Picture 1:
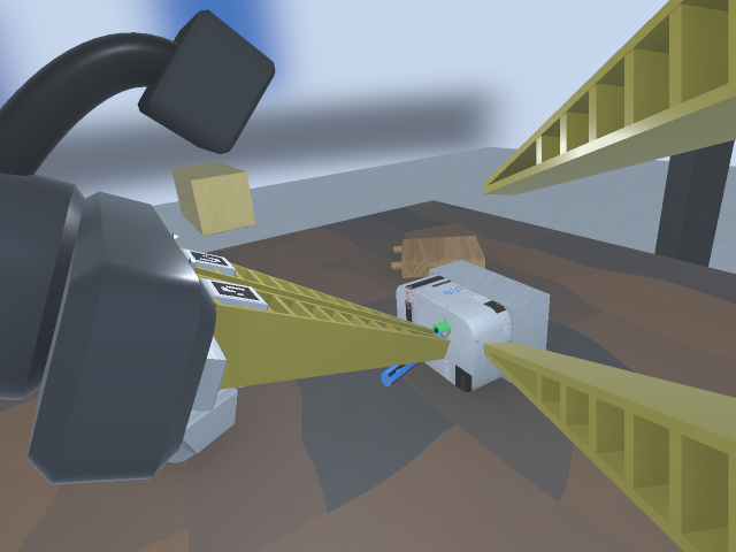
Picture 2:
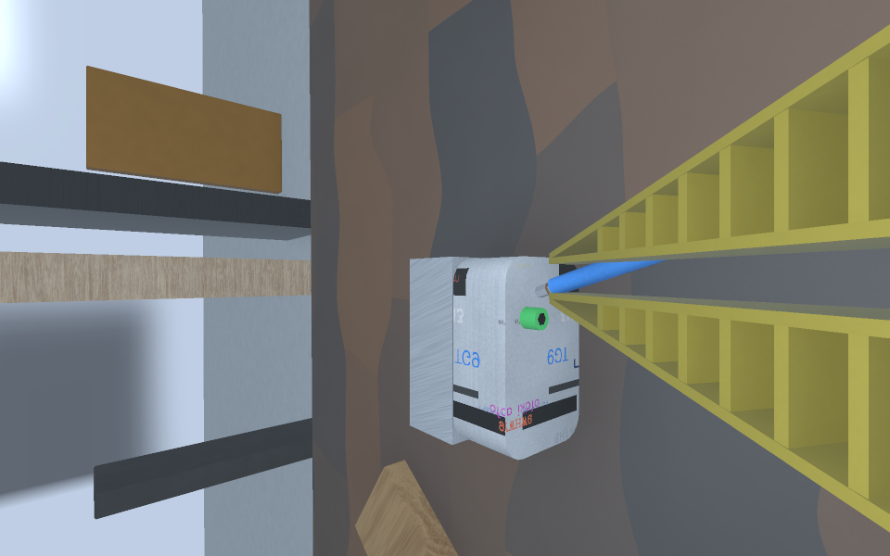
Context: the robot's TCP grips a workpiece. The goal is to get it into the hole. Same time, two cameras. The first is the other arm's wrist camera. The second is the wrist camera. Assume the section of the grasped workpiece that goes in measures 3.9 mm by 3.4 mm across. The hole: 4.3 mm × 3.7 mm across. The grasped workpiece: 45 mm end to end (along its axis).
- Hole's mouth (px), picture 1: (436, 331)
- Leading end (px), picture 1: (445, 333)
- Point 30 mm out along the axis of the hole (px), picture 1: (386, 350)
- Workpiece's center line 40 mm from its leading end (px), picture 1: (393, 373)
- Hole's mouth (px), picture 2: (541, 319)
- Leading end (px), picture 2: (538, 292)
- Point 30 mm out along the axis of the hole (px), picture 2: (634, 327)
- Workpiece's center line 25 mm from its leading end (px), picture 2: (611, 267)
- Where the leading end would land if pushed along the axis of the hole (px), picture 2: (535, 292)
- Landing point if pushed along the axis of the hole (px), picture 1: (447, 332)
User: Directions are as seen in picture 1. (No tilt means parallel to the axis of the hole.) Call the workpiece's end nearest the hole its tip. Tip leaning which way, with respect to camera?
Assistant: Away from the camera.
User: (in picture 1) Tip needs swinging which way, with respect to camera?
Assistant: Toward the camera.
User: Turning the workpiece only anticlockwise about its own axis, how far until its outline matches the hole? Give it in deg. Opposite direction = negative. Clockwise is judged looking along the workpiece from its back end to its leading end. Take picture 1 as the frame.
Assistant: 5
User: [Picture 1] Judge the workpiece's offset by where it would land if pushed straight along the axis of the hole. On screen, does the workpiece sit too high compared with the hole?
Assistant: No
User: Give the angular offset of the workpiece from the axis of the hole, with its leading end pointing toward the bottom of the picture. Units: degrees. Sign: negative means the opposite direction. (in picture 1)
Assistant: -11
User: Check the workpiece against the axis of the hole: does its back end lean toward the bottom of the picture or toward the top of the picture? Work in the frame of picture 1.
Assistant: Down
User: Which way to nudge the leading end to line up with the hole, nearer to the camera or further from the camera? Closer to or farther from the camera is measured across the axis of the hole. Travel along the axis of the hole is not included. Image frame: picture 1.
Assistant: Further
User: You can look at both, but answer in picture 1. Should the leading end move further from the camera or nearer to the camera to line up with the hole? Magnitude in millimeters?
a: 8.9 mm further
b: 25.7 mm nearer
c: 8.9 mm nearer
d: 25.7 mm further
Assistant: a
